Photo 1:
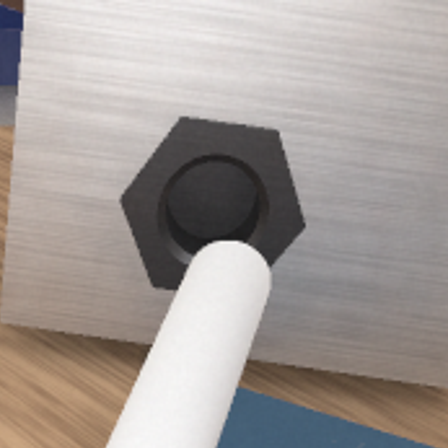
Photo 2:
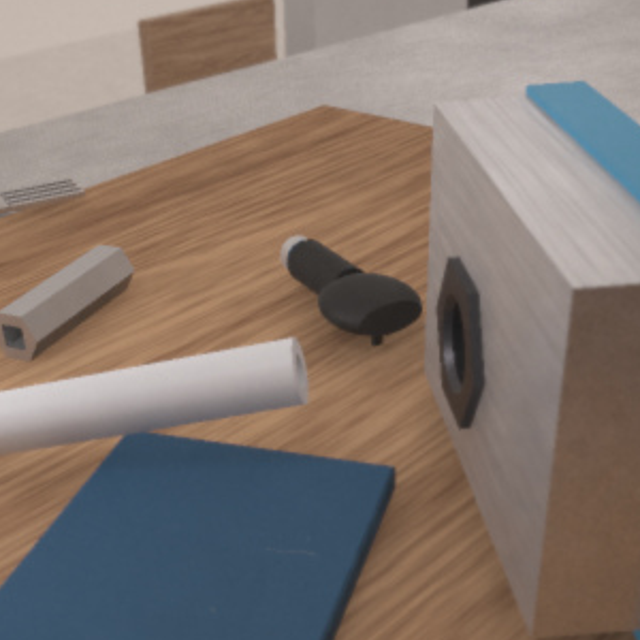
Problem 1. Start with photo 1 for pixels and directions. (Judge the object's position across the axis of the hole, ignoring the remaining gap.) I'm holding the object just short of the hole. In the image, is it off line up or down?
down
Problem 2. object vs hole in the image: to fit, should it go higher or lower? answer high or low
high
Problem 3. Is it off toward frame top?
No
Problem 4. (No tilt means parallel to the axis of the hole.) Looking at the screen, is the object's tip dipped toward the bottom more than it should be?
No
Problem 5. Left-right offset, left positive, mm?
-2.4 mm
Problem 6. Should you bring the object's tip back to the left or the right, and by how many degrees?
The left, 11°
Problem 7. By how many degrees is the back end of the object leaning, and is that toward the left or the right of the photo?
11°, toward the left.
